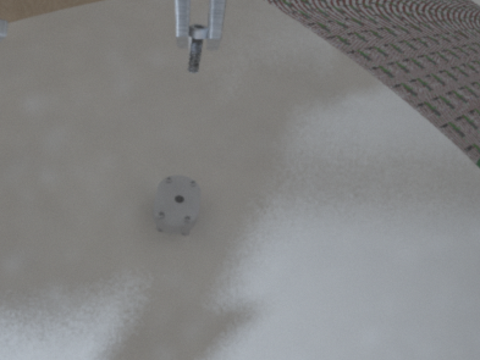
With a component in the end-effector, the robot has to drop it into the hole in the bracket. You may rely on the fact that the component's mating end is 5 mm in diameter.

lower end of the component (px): [193, 71]
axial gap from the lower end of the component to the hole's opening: 8.3 cm
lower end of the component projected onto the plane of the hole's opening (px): [179, 199]
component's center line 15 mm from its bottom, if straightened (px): [195, 40]
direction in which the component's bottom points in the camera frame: [-0.07, 0.72, 0.69]
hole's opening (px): [179, 199]
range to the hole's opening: 24.1 cm
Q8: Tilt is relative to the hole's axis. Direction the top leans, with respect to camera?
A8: Away from the camera.
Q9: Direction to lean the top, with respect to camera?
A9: Toward the camera.
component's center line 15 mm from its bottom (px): [197, 38]
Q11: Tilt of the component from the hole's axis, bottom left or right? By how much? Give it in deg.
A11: 2° left
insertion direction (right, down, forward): [-0.01, 0.65, 0.76]
